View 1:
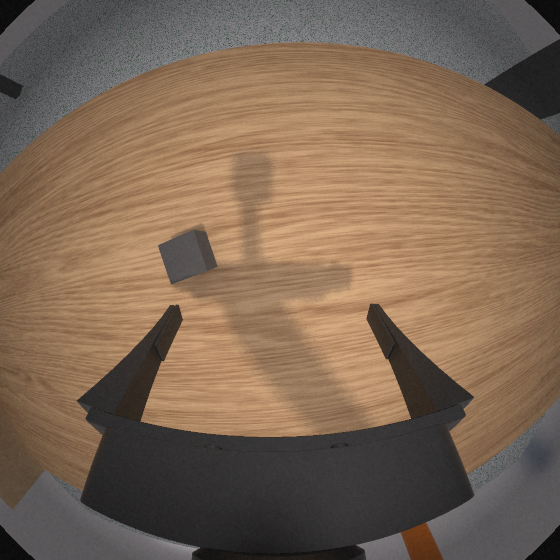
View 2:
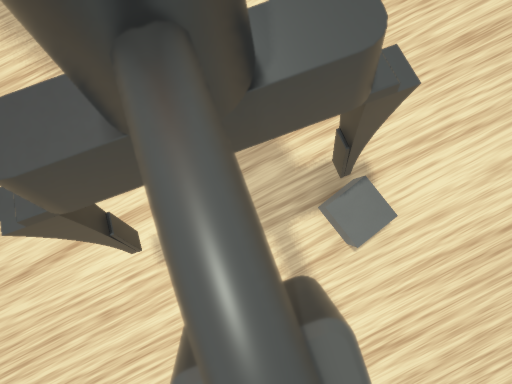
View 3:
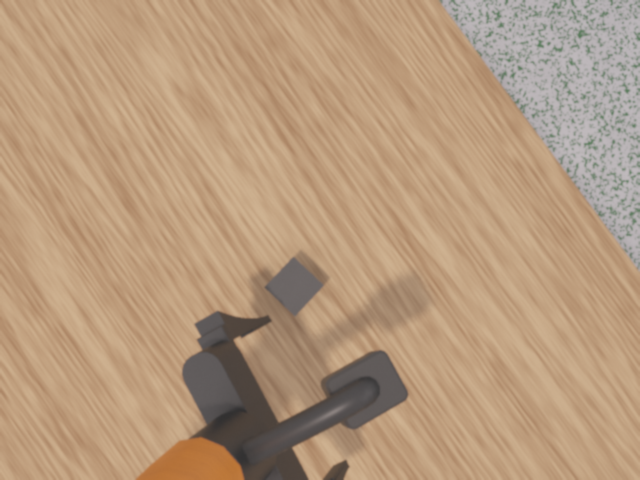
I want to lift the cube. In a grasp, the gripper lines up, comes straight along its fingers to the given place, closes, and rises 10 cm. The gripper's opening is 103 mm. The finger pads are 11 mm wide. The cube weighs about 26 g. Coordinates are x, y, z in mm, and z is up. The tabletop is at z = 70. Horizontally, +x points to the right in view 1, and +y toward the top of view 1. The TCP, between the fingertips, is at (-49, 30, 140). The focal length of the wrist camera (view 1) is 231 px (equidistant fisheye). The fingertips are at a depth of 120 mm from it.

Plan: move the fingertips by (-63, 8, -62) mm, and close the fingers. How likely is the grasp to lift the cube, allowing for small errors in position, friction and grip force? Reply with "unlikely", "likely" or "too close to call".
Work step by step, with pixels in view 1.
Open fingertips: (142, 280) and (259, 279)
Their height above the table: 9 mm
Way in: clear.
The fingers overlap it by 14 mm from their tips.
They meet a corner or a slope.
That's too steep for friction to hold.
Answer: unlikely
